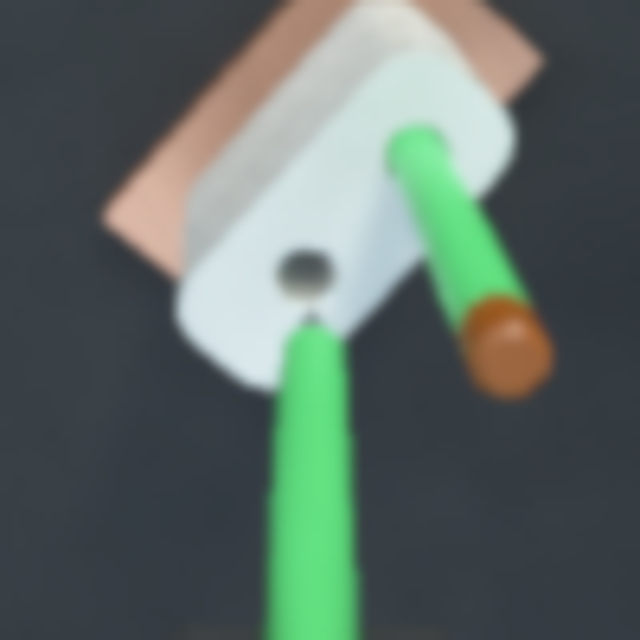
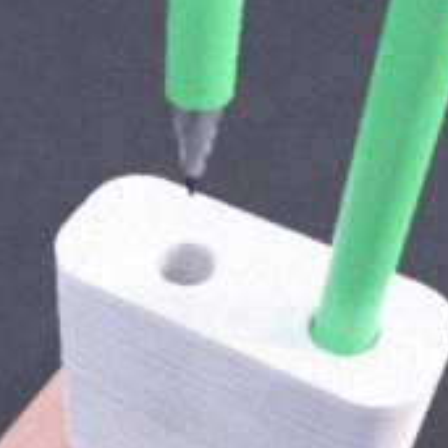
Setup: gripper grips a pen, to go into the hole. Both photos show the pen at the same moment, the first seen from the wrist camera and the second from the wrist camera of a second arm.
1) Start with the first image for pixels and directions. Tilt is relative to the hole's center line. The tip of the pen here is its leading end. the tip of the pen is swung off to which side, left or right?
right
